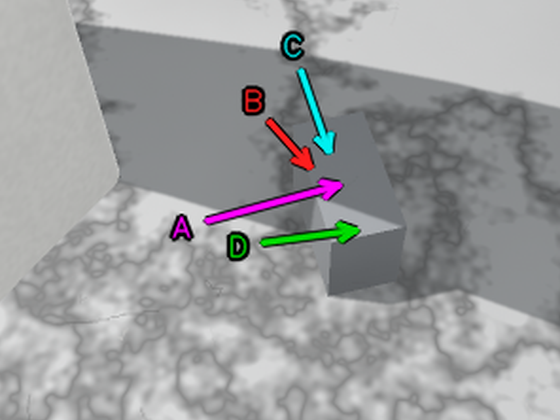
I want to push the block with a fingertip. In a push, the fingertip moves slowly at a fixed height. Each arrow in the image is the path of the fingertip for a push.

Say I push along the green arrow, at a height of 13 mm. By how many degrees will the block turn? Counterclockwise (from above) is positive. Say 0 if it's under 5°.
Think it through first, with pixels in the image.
The push goes from [263, 242] to [355, 230].
In the image, it goes mostly right.
The center of mass is at [345, 204].
The push's line passes below the center of mass.
Pushing right, below the center of mass, turns it counterclockwise.
Answer: 41
